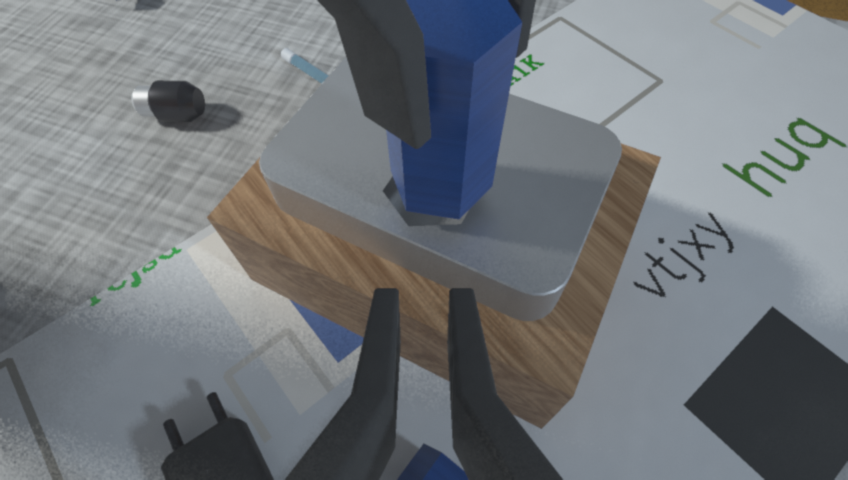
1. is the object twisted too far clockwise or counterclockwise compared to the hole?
clockwise
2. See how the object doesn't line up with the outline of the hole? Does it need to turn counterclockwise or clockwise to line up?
counterclockwise
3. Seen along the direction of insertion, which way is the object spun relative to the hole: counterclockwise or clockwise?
It's spun clockwise.
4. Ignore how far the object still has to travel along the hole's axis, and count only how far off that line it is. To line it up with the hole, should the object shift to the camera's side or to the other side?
the other side
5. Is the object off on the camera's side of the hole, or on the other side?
the camera's side
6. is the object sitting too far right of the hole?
yes
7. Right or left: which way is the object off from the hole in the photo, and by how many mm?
Right, 3 mm
